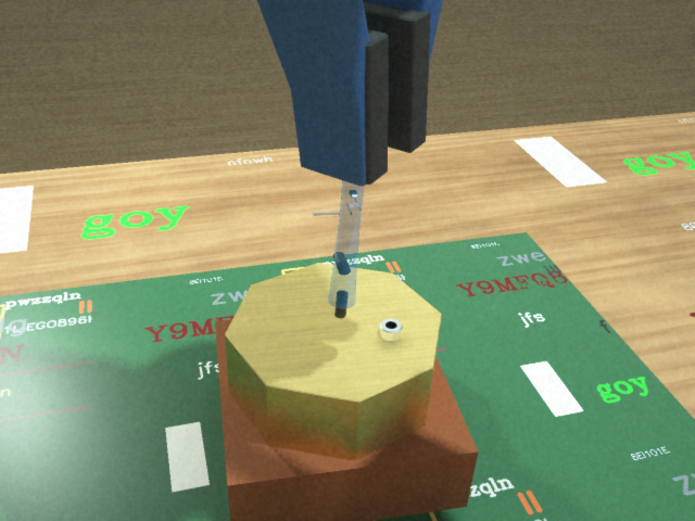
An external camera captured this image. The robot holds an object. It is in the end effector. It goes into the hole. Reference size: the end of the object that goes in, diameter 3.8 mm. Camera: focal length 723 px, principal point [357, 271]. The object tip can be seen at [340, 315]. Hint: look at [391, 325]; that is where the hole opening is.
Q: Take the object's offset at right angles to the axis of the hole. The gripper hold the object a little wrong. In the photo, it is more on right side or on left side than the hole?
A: Left side
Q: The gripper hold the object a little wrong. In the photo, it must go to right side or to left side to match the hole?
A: Right side
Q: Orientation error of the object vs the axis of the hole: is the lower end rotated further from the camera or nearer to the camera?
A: nearer
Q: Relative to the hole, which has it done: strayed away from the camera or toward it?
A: toward
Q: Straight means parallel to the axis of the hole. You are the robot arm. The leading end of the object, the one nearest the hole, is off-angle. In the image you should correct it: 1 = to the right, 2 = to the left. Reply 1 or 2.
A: 1
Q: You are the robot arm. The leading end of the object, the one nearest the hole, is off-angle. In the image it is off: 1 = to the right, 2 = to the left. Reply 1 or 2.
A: 2
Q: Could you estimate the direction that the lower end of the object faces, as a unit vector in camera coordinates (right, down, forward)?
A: [-0.09, 0.86, 0.50]
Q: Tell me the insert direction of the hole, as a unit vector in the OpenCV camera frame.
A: [-0.05, 0.82, 0.57]
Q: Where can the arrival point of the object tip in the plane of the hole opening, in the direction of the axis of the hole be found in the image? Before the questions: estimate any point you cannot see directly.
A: [338, 348]
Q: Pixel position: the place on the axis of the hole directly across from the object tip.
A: [394, 293]
